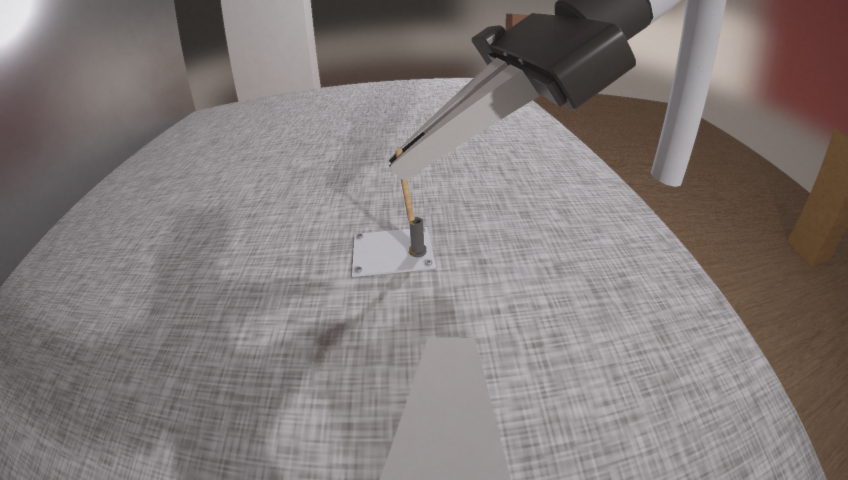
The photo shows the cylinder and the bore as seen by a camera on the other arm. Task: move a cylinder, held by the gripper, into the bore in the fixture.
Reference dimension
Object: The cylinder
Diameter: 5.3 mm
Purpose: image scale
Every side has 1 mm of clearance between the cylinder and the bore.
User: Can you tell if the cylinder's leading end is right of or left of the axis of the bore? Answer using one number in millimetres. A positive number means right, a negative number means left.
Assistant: -4

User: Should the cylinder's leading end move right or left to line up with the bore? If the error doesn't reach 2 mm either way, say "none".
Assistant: right

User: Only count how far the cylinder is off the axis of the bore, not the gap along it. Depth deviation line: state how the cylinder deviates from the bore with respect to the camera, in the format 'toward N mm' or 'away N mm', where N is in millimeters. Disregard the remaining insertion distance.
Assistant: toward 3 mm

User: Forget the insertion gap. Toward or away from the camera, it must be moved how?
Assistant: Away from the camera

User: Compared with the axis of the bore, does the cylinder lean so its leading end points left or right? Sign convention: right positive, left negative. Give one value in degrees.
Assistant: 6

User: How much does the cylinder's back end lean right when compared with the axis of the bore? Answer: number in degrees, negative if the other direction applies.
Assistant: -6

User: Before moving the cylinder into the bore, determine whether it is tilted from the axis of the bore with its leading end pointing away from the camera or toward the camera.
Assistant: toward

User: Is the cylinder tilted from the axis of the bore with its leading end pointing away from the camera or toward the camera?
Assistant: toward
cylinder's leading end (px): [411, 219]
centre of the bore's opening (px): [416, 221]
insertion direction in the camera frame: [0.03, 0.80, 0.61]
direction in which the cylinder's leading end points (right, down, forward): [0.15, 0.88, 0.45]
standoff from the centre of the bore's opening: 4 mm
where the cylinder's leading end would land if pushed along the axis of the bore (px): [411, 223]
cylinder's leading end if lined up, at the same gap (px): [415, 217]
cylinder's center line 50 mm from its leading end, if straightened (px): [407, 163]
